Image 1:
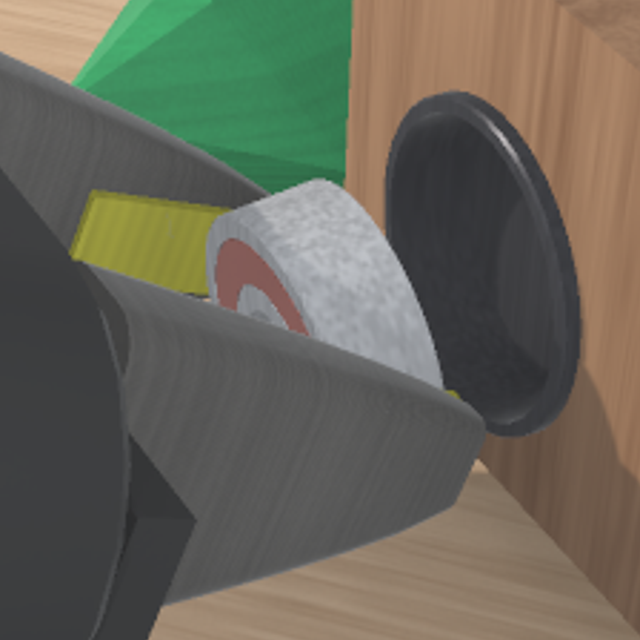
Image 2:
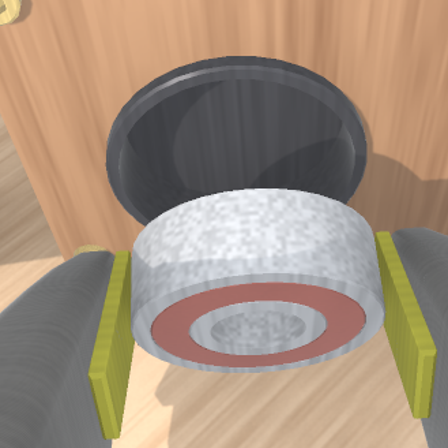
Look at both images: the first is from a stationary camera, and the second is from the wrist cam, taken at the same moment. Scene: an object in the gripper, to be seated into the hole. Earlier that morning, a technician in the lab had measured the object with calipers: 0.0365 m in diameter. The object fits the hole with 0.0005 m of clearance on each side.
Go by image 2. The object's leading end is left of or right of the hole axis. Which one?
right

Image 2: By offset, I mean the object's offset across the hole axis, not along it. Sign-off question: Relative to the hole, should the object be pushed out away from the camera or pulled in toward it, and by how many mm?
In toward the camera, 3.1 mm

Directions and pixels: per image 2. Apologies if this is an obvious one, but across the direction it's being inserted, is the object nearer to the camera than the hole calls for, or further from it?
further

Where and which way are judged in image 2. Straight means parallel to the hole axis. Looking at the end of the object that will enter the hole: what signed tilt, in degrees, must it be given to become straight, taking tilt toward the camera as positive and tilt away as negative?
-8°

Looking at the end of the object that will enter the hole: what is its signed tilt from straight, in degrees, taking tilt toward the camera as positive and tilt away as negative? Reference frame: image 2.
8°
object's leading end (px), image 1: [368, 329]
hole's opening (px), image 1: [468, 270]
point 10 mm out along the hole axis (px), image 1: [395, 290]
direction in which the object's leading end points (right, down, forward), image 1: [0.86, -0.40, 0.32]
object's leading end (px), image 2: [253, 256]
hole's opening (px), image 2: [237, 173]
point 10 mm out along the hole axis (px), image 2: [240, 221]
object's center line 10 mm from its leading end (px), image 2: [257, 317]
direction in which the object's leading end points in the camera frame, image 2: [-0.05, -0.89, 0.45]
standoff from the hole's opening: 14.4 mm
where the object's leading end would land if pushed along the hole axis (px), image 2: [247, 185]
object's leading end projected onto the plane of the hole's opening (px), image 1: [472, 299]
